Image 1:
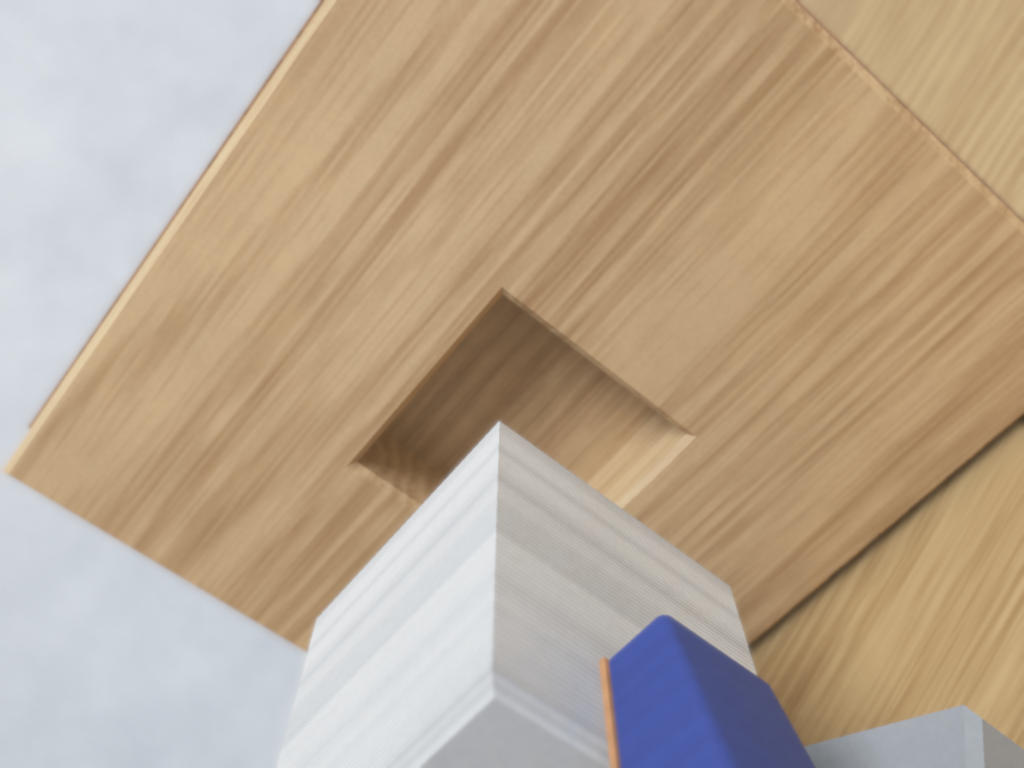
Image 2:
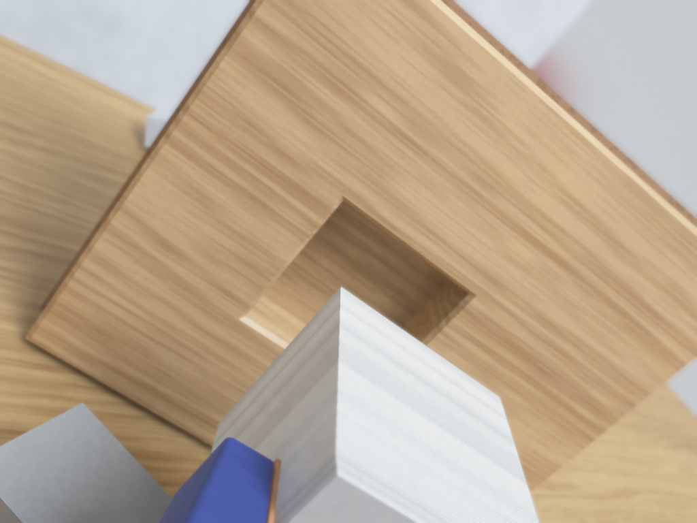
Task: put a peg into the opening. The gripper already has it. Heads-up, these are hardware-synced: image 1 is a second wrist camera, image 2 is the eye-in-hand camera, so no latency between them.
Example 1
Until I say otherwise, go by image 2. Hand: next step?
It's lined up and straight, so guide it straight in.
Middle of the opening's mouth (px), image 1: (520, 451)
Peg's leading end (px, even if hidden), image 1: (521, 596)
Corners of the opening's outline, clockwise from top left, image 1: (502, 296), (686, 437), (535, 585), (356, 465)
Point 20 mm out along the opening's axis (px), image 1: (520, 530)
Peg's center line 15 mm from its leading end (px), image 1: (521, 688)
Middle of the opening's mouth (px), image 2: (356, 307)
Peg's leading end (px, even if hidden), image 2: (357, 405)
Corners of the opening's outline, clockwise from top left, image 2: (343, 202), (470, 296), (368, 398), (245, 318)
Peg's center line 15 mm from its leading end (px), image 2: (358, 468)
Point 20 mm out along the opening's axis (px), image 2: (357, 360)
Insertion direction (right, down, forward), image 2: [0.00, -0.45, 0.89]
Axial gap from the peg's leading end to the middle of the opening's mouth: 33.3 mm
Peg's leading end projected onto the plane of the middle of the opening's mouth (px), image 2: (356, 307)
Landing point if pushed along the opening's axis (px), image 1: (520, 451)
